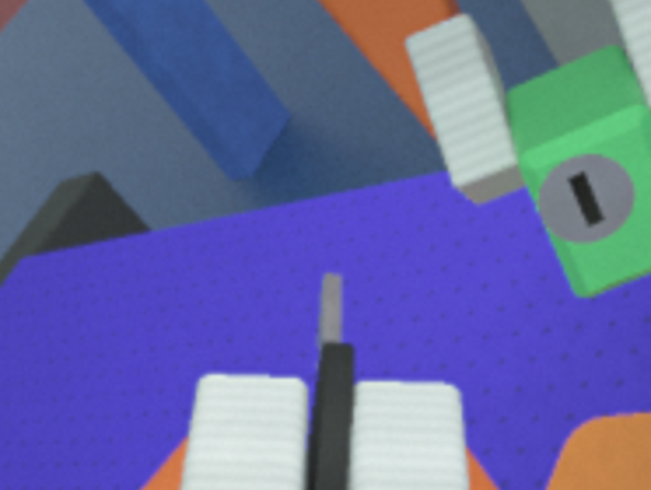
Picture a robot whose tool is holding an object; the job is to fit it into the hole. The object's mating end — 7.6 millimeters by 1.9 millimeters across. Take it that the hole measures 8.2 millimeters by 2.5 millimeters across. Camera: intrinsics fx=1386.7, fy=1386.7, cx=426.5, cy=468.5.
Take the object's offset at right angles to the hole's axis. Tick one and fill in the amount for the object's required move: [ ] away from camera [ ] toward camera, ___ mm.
Away from camera, 7.2 mm
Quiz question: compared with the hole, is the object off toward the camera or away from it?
Toward it
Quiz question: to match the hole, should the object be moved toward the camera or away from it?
Away from it
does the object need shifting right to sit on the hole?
yes
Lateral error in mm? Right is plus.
-34.5 mm
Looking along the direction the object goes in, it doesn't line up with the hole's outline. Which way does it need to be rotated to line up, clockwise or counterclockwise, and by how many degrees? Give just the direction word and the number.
counterclockwise 33.6
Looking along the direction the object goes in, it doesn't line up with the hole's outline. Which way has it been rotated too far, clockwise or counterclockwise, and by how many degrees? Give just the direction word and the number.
clockwise 33.6
